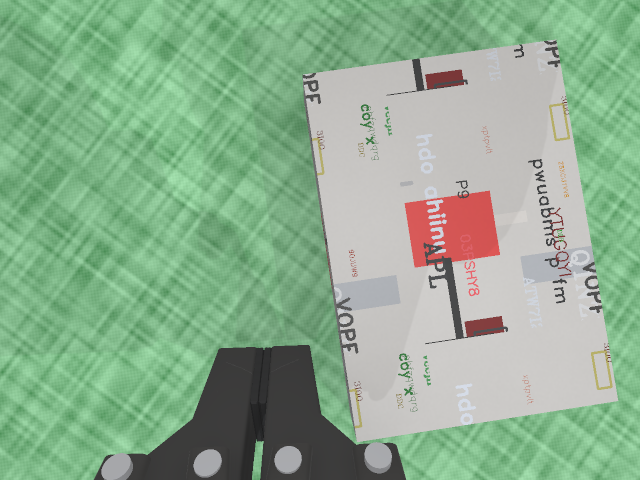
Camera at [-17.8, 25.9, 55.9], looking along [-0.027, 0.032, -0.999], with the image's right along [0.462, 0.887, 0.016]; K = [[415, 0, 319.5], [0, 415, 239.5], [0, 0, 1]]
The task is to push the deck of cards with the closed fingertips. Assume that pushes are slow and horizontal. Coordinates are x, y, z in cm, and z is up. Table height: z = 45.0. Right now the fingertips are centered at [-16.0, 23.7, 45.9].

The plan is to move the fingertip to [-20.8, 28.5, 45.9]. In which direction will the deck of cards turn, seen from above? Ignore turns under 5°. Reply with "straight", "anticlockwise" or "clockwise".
clockwise

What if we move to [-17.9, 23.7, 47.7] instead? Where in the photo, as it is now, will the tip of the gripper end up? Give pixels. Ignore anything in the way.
[210, 302]

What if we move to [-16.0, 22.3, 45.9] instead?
[212, 395]

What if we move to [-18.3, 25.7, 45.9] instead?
[296, 238]
